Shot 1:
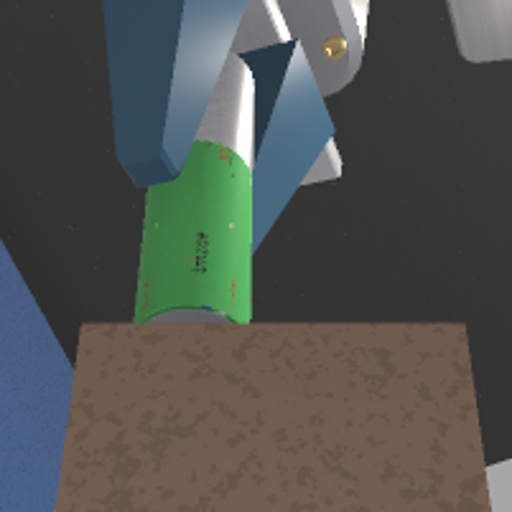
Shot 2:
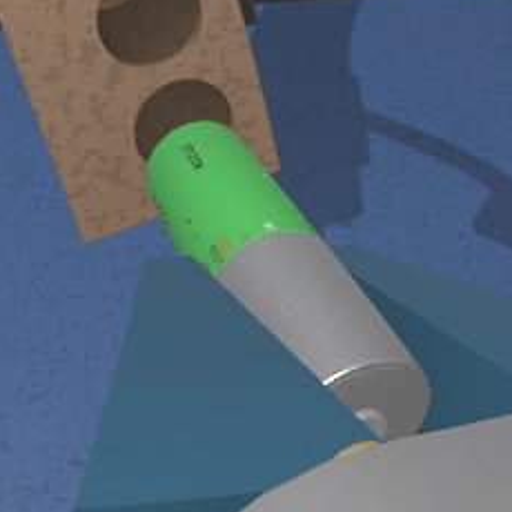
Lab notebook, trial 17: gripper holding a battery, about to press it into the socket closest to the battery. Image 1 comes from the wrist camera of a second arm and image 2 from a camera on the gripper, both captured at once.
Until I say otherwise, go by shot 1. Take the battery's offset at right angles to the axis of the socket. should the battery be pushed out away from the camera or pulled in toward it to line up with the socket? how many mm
pulled in toward the camera, 2 mm

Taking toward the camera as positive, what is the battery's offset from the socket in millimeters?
-2 mm

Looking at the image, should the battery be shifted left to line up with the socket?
No
